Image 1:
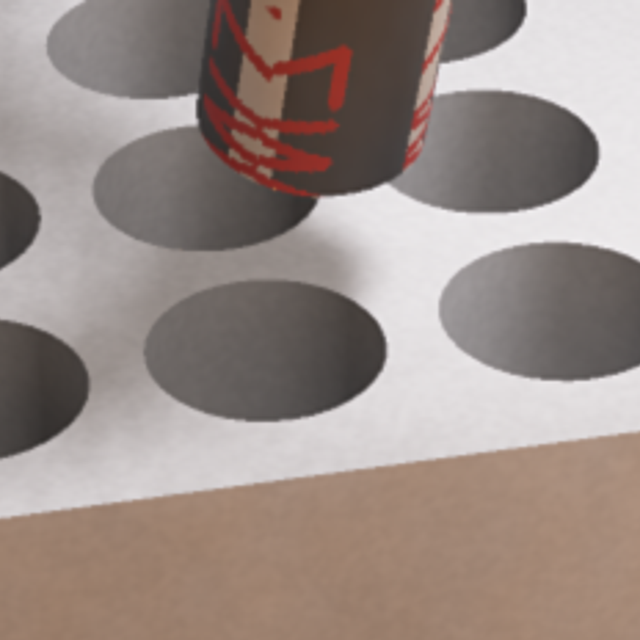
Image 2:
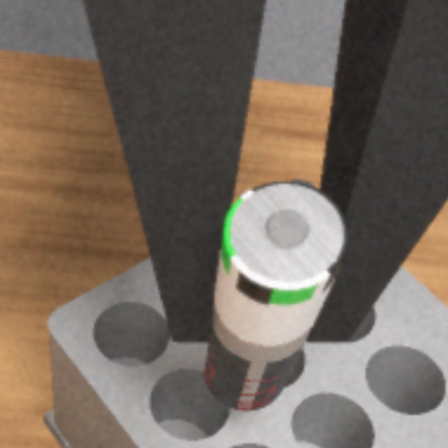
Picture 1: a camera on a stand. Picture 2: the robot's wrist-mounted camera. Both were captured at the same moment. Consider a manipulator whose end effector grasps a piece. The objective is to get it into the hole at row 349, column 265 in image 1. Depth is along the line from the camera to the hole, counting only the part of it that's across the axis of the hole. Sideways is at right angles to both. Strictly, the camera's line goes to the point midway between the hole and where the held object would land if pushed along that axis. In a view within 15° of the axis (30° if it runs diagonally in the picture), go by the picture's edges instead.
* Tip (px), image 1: (310, 122)
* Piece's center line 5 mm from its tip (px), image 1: (320, 60)
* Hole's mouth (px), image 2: (189, 403)
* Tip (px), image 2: (244, 372)
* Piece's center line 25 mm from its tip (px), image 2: (261, 316)
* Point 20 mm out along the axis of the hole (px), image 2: (204, 349)
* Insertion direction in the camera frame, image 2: [0.00, 0.51, 0.86]
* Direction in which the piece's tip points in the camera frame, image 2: [0.10, 0.35, 0.93]
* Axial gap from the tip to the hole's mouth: 12 mm
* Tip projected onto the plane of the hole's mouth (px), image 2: (233, 402)
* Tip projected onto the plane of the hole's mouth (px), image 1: (309, 276)
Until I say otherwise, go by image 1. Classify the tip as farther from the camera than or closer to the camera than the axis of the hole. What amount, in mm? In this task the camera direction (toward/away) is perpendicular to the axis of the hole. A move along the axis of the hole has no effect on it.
8 mm farther
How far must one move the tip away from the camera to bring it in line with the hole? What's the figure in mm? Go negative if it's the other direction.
-8
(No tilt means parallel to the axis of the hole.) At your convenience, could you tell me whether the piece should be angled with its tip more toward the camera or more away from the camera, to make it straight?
Toward
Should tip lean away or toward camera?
toward
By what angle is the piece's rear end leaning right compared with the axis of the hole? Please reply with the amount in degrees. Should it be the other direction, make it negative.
7.1
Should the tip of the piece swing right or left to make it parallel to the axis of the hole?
Right
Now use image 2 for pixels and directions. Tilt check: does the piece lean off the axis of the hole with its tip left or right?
Right
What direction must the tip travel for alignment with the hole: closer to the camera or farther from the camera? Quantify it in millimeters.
3 mm closer
